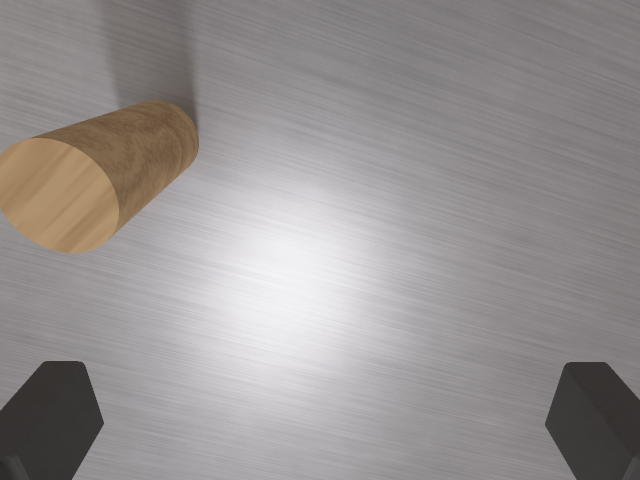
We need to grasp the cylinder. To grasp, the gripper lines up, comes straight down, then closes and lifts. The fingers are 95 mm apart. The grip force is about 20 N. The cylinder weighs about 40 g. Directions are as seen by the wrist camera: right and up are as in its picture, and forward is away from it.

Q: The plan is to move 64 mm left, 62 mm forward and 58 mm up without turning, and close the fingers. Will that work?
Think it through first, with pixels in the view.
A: Open fingertips: (11, 169) and (275, 168)
Their height above the table: 40 mm
Way in: clear.
The fingers overlap it by 40 mm from their tips.
Width at the pads: 32 mm
Once gripped, the pads press on it head-on.
Weight: about 40 g
Center of mass: (122, 161), 3 mm horizontally from the middle of where it's gripped
The pads can hold that.
Answer: Yes.
